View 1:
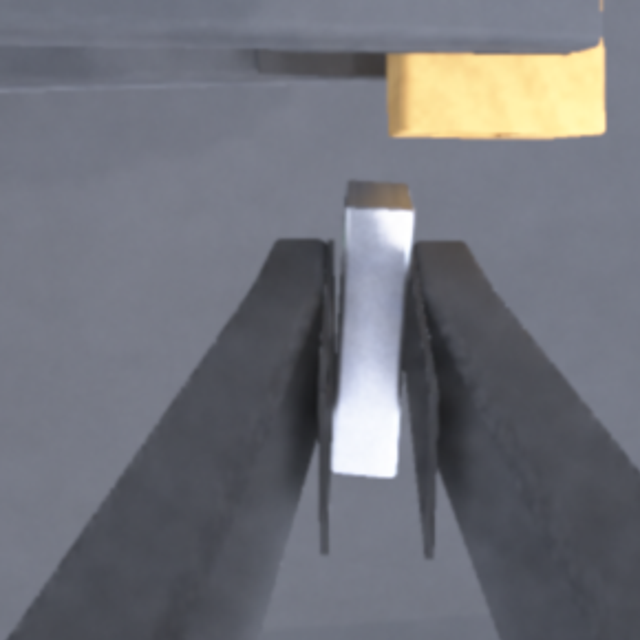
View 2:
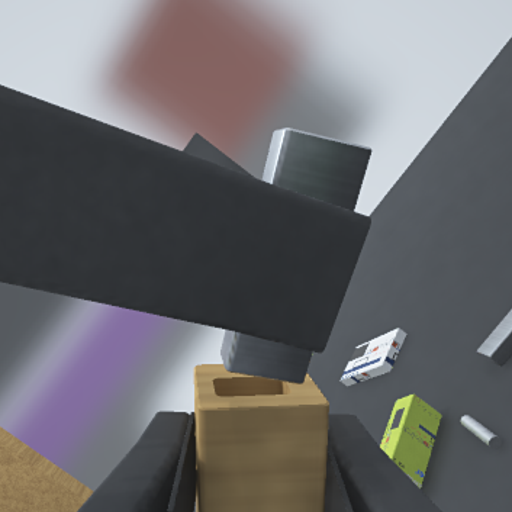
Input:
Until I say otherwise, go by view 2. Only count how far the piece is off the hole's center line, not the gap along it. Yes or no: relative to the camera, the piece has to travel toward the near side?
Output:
No
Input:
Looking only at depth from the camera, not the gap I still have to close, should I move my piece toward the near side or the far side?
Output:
Toward the far side.
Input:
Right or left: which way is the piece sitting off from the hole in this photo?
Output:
right
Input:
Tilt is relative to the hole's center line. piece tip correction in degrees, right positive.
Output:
13.5
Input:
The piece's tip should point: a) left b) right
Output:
b
